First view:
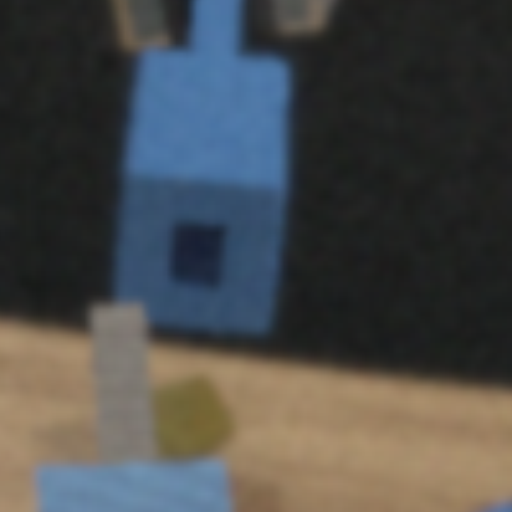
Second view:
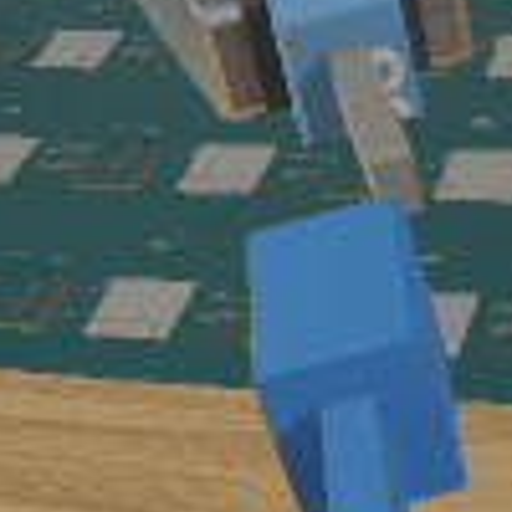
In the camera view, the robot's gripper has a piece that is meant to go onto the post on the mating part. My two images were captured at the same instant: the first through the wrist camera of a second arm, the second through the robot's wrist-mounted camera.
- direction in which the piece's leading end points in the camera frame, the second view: [-0.04, -0.32, 0.95]
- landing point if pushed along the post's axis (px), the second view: (323, 214)
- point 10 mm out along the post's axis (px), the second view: (422, 250)

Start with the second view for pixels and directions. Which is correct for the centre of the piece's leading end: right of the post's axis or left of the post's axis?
left

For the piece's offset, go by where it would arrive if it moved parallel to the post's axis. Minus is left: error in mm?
-6.3 mm

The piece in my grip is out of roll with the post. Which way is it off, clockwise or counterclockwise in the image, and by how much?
Counterclockwise, by 4°.

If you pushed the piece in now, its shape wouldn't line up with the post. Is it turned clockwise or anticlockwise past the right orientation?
It's turned anticlockwise past it.
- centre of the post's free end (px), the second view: (397, 187)

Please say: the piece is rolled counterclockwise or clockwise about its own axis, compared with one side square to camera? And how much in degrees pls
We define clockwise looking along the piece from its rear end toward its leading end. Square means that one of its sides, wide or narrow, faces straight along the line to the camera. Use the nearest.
counterclockwise, 11 degrees
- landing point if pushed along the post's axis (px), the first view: (207, 340)
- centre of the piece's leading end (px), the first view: (197, 256)
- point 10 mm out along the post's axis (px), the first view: (113, 258)
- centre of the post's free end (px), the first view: (118, 336)
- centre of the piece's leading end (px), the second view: (345, 284)
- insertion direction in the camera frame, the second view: [-0.15, -0.29, 0.94]
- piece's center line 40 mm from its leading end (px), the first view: (216, 12)
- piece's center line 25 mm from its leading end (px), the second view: (367, 487)

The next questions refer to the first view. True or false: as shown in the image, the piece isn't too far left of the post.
True

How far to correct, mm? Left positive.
6.2 mm
